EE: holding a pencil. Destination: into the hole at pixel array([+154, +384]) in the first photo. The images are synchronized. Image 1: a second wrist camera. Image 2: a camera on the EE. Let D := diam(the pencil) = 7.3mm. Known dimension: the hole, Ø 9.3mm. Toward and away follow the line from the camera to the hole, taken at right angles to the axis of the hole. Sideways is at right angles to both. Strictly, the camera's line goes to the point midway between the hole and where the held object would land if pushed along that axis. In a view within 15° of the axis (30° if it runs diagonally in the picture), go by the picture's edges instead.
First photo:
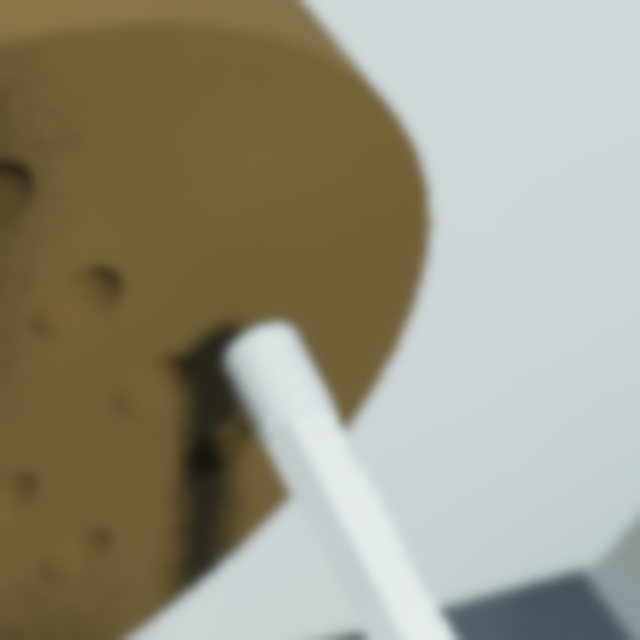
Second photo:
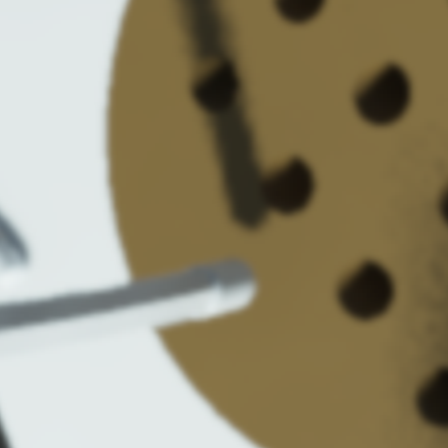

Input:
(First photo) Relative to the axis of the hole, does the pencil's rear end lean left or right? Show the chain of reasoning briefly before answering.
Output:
Leading end at [254, 341]
30 mm back along its center line: [393, 608]
If it were straight, that would be at [425, 585]
The difference has a component of 38.8 px left
At about 11.29 px/mm, that's 38.8 / 11.29 = 3.4 mm
Its rear end leans asin(3.4 / 30) = 7° that way, so its leading end points right
Final answer: left

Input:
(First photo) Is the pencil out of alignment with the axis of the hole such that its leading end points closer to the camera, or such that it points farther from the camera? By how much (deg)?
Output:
closer, 2°

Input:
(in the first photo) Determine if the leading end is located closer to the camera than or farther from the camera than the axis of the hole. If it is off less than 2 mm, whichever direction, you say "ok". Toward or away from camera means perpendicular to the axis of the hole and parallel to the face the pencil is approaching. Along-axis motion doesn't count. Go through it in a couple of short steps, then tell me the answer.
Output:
The first photo: leading end at [254, 341], hole at [154, 384]
The second photo: leading end at [235, 282], hole at [287, 184]
Let g be the gap along the axis, d the offset away from the first photo's camera, and s the offset to the right in the first photo
s ≈ 10.5 mm
In the first photo it looks 1.9 mm out along the axis: 0.86 g + 0.5 d - 0.02 s = 1.9
In the second photo it looks 11.9 mm across the axis (down is positive): -0.94 d + 0.35 s = 11.9
Solving: g = 7.5 mm, d = -8.8 mm
Final answer: closer

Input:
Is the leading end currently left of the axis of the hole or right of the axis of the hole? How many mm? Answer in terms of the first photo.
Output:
right, 10.5 mm

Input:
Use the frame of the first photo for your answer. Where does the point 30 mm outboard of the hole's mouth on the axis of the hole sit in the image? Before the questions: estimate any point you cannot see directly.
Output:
[306, 614]

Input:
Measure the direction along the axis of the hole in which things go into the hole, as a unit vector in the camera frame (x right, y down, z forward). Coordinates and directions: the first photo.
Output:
[-0.58, -0.78, 0.24]

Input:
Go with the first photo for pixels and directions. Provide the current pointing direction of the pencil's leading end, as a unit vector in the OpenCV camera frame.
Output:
[-0.48, -0.85, 0.22]

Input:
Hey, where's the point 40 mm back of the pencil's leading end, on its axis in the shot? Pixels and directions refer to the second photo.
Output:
[46, 321]

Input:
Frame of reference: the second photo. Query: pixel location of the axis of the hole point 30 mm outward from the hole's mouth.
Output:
[149, 223]

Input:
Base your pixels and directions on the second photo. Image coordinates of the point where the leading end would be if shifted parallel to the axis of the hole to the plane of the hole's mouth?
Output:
[267, 270]

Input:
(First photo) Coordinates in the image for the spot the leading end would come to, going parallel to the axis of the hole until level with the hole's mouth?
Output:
[217, 287]

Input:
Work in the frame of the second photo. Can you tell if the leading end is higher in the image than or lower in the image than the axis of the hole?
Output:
lower

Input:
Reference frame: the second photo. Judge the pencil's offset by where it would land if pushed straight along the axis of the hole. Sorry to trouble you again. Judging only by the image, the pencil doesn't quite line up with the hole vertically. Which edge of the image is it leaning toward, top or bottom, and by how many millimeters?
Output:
Bottom, 11.5 mm

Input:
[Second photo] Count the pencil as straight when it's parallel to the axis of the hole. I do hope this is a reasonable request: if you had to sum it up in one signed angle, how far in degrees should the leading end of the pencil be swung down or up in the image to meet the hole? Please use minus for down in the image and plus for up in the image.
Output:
+4°
